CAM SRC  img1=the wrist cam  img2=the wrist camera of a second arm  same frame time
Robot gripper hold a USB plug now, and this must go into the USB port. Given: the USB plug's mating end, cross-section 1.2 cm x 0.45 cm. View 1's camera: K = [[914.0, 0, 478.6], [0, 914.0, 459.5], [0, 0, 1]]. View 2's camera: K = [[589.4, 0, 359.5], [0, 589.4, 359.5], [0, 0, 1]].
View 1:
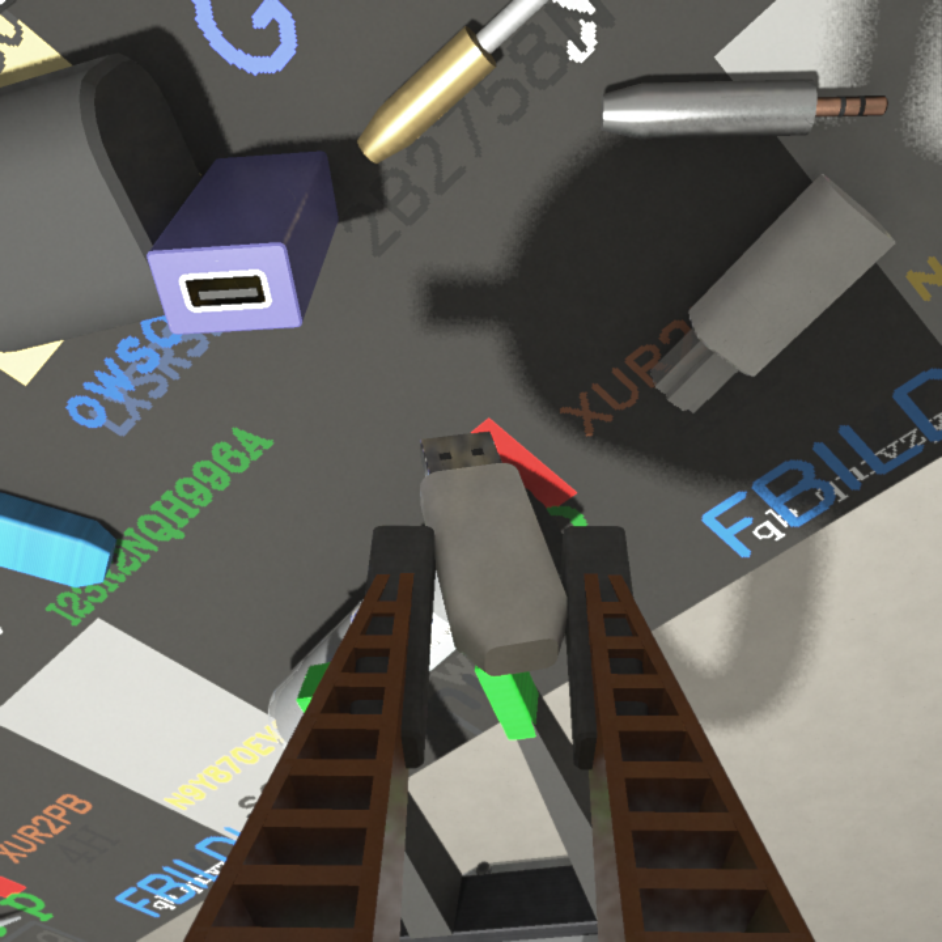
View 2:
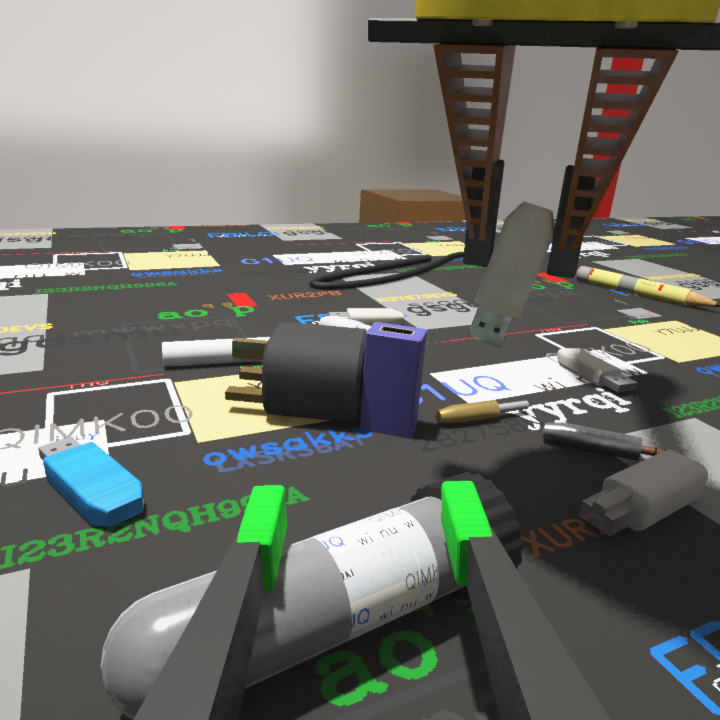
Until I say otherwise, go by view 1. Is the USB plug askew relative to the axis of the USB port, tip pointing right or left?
Left

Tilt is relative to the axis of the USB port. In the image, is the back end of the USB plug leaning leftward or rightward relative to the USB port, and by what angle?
Rightward, 11.8°

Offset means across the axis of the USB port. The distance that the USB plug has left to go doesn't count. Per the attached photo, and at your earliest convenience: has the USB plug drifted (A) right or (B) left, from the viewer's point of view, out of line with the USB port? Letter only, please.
A

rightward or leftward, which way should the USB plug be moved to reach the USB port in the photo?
leftward

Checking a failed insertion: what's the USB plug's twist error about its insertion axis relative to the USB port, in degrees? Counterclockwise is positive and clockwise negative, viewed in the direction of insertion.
-3.7°

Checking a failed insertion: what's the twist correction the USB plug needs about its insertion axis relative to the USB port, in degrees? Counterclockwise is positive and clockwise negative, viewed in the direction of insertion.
3.7°

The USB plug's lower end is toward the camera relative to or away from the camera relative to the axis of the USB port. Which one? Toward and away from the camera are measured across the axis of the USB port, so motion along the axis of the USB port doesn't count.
Away

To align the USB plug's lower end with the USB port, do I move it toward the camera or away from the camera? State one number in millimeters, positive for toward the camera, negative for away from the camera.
10.7
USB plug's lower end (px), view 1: (455,445)
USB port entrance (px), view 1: (225,291)
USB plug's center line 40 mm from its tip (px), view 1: (509,617)
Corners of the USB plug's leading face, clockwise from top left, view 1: (419,438), (490,429), (490,451), (420,460)
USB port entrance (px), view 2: (397,330)
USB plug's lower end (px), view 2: (484,340)
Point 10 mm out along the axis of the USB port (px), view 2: (399,307)
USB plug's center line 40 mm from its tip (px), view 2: (528,228)
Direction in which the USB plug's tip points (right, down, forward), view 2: [-0.26, 0.86, 0.44]
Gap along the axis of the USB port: 10.5 mm
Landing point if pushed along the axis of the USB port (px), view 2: (480,367)
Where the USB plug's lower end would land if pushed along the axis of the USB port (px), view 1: (457,410)
